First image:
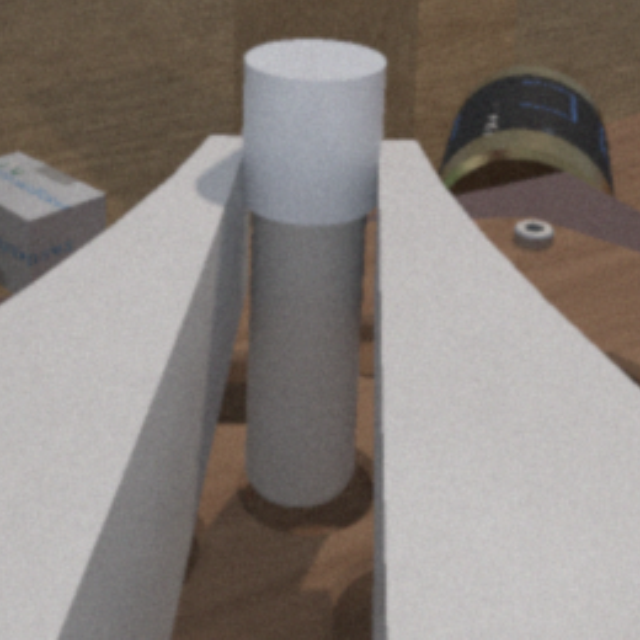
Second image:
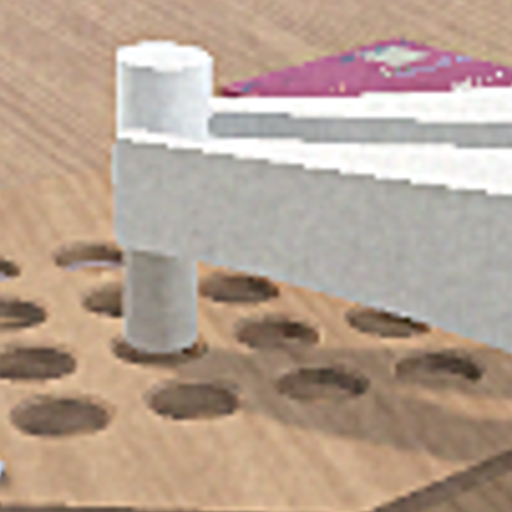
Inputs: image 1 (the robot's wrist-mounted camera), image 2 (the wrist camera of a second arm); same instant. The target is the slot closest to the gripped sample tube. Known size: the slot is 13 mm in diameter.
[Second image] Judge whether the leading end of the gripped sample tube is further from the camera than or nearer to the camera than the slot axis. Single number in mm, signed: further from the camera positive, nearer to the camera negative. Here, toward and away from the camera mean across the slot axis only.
-1.2

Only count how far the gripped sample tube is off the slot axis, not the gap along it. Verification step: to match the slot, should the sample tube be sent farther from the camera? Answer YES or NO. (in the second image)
YES

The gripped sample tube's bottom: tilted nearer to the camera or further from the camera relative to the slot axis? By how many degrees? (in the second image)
Nearer, 1°

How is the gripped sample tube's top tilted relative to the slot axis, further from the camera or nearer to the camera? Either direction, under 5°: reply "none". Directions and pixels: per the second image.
none
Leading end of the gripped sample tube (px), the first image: (299, 473)
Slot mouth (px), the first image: (309, 482)
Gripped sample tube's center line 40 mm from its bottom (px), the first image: (314, 92)
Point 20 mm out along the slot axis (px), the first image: (313, 300)
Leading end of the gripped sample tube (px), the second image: (160, 339)
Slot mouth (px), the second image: (158, 345)
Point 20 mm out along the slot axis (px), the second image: (158, 220)
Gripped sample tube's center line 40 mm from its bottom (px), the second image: (162, 78)
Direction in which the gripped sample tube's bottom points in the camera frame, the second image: [-0.08, 0.93, 0.36]
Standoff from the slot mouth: 1.5 mm
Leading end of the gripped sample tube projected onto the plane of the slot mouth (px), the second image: (160, 348)
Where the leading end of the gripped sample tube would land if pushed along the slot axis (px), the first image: (299, 486)
